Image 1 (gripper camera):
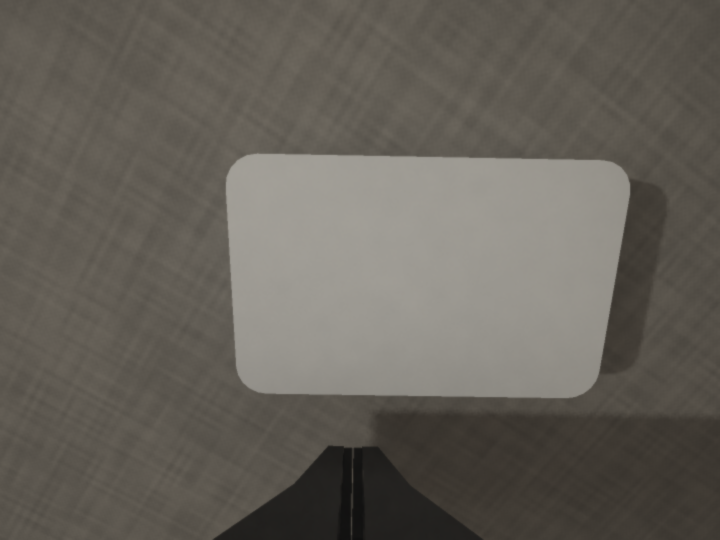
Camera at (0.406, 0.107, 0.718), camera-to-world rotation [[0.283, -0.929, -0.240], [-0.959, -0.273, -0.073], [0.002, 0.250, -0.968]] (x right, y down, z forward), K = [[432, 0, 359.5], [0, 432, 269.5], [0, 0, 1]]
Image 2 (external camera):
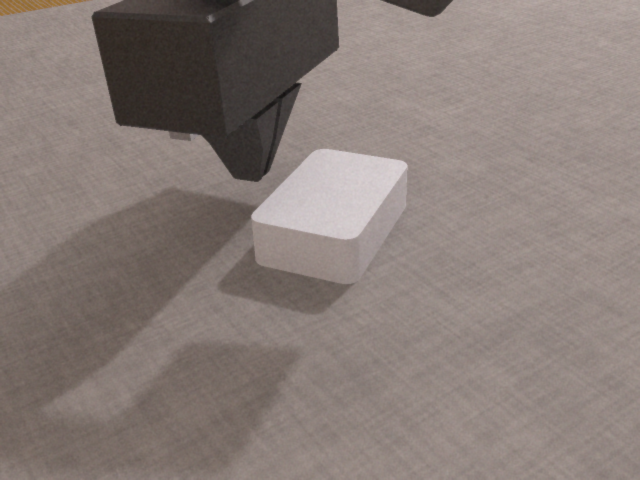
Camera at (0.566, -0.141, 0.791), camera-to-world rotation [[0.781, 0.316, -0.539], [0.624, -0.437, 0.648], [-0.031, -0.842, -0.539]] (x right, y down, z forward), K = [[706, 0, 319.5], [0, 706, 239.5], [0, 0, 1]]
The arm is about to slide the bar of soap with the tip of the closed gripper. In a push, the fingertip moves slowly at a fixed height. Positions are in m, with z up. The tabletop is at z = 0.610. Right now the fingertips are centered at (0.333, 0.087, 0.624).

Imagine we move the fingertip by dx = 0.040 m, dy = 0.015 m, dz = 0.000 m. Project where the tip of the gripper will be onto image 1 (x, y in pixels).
(337, 308)

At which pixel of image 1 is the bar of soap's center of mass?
(415, 270)

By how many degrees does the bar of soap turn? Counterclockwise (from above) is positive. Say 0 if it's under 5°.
-21

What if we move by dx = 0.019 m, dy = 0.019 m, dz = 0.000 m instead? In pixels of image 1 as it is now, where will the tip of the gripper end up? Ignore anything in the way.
(299, 383)

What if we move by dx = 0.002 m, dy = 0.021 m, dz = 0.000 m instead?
(274, 442)

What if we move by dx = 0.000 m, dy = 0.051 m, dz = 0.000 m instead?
(154, 418)
